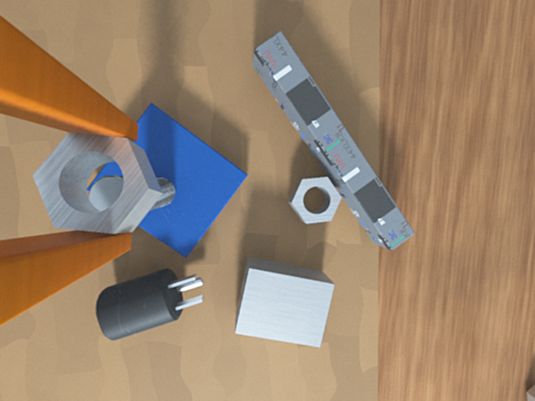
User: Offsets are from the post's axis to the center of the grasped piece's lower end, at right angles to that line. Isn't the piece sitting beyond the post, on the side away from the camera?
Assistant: No
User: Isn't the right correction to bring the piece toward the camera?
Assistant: No
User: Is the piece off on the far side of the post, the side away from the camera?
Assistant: No
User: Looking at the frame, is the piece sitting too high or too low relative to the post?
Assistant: Too high
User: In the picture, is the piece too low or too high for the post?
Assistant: It's too high in the picture.
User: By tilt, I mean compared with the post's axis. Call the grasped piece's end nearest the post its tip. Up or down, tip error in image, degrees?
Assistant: Down 8°
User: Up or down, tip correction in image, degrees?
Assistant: Up 8°
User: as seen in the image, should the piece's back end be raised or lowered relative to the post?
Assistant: it should be lowered.
